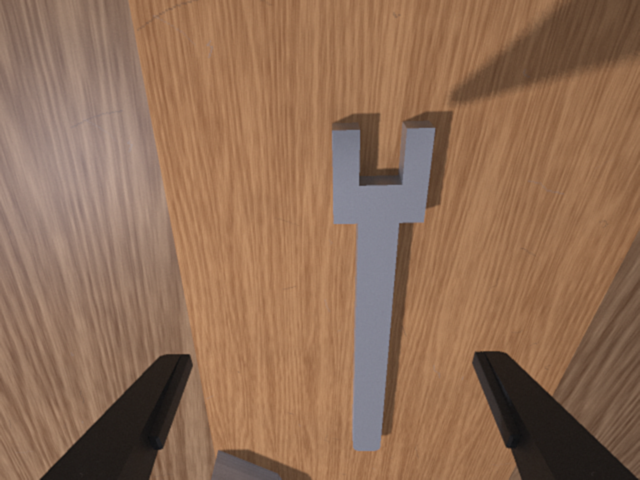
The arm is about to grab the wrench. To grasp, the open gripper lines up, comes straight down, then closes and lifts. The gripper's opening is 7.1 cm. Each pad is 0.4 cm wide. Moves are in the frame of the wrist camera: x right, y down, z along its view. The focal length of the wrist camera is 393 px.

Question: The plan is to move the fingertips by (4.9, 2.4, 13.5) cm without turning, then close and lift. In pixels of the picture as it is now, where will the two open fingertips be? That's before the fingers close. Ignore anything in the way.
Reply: (346, 330) and (465, 328)

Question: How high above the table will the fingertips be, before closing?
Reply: 0.6 cm

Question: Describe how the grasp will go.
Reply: It's held firmly, and lifts cleanly.
